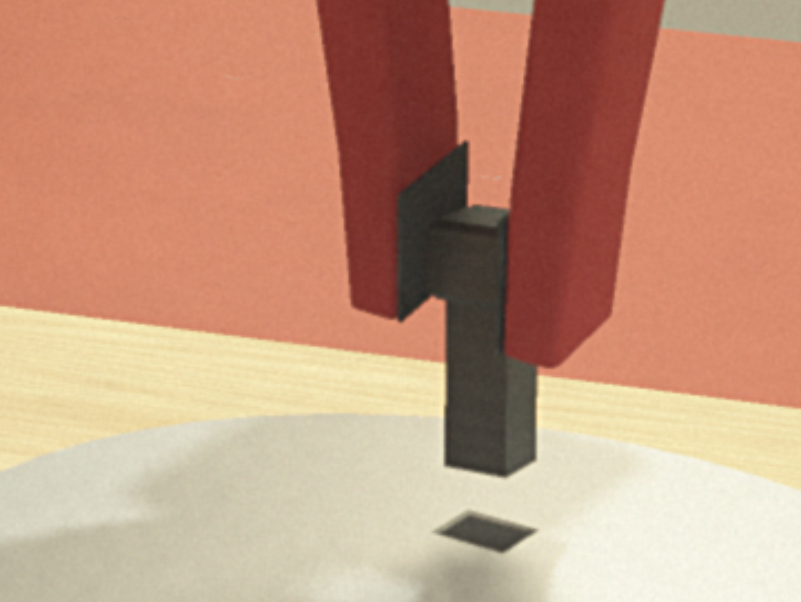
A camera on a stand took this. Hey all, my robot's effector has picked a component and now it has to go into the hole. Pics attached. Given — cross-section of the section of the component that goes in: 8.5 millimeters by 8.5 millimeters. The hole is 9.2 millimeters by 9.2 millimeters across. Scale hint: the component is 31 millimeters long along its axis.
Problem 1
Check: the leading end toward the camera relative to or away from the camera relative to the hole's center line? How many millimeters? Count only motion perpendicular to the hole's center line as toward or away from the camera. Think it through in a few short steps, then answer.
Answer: Leading end at (490,463), hole at (485,531)
Gap along the axis ≈ 8.7 mm
Pushed straight in, it lands at (485,531)
Its miss has a component of 0.1 px toward the camera
Scale that way ≈ 3.03 px/mm
Offset = 0.1 / 3.03 = 0.0 mm
Final answer: 0.0 mm
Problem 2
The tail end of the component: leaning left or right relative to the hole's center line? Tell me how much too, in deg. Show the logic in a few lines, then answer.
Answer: Leading end at (490,463)
30 mm back along its center line: (492,224)
If it were straight, that would be at (508,228)
The difference has a component of 16.1 px left
At about 8.27 px/mm, that's 16.1 / 8.27 = 1.9 mm
Its tail end leans asin(1.9 / 30) = 4° that way, so its leading end points right
Final answer: left, 4 degrees
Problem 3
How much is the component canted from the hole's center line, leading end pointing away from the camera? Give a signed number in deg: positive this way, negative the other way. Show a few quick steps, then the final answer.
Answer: If it were straight, the component would be seen about 70° from end-on
It's seen about 72° from end-on
Its tail end leans 72 - 70 = 2° away from the camera, so its leading end points toward the camera
Final answer: -2
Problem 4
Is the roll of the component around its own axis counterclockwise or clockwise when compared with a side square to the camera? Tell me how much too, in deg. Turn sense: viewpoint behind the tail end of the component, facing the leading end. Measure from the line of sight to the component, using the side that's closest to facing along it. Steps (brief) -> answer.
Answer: Across its leading end, its midline runs from (459,458) to (521,469)
Square to the camera, that would run from (456,462) to (525,465)
So it's rolled about 27° clockwise
Final answer: clockwise, 27 degrees
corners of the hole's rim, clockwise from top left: (435,532), (469,511), (535,530), (501,551)
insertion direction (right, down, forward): [-0.05, 0.99, 0.16]
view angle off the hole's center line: 69 degrees
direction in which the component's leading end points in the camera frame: [0.00, 0.99, 0.10]
